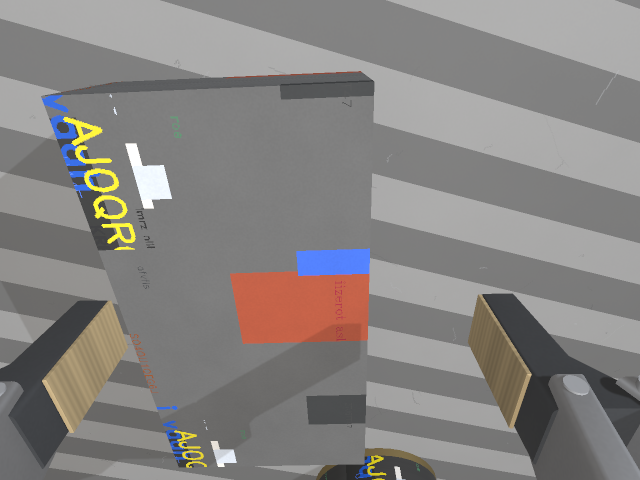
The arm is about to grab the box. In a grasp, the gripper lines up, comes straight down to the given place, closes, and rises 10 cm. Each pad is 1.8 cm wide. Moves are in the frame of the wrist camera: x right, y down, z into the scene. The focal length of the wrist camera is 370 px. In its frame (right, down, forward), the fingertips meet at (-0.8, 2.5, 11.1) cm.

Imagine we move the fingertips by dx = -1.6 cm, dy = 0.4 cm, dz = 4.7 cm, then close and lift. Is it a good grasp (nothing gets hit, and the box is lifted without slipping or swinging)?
Yes

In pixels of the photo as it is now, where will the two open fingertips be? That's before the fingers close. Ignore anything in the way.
(142, 310) and (389, 305)

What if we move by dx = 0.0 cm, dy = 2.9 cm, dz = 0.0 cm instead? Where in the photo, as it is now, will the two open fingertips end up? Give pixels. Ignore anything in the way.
(120, 419) and (472, 415)

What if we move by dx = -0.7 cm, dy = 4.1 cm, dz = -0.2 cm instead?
(93, 462) and (450, 459)

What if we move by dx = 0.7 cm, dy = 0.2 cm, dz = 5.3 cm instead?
(199, 301) and (437, 297)

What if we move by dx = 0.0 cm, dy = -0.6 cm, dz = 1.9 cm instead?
(150, 295) and (449, 289)

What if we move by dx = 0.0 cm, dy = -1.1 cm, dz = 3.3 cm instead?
(165, 277) and (437, 272)

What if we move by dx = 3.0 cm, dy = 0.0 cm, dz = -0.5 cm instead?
(214, 328) and (583, 322)

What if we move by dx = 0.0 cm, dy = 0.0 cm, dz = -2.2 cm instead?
(71, 345) and (510, 338)
